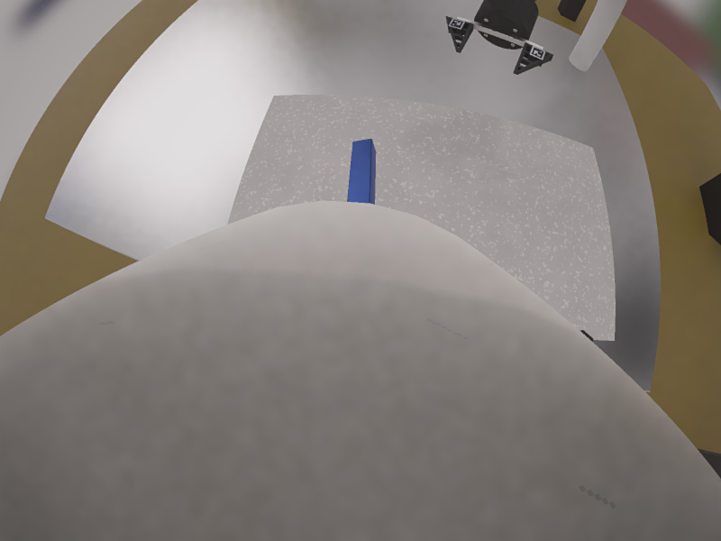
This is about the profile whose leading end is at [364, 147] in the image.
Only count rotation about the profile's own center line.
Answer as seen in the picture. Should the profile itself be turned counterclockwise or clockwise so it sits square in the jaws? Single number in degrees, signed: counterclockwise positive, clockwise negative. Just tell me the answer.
-12
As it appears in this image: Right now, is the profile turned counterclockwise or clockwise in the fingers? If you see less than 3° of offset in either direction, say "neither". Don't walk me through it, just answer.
counterclockwise
